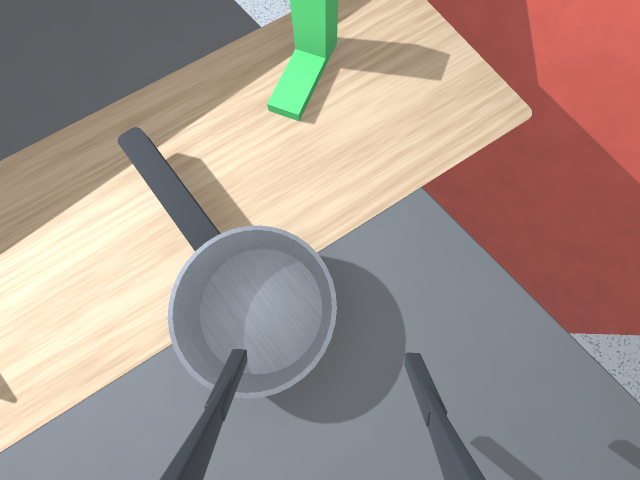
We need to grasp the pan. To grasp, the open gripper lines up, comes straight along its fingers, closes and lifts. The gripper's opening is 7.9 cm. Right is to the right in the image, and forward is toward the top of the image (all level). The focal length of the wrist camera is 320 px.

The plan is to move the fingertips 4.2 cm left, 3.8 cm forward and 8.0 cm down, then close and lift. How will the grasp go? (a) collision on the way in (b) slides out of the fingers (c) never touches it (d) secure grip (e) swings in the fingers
a

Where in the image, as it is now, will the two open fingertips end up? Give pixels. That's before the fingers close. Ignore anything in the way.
(221, 295) and (322, 296)

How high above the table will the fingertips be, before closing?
1.6 cm

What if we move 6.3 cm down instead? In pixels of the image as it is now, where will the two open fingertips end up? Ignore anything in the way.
(269, 347) and (383, 350)

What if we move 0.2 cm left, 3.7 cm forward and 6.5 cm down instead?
(269, 294) and (377, 295)
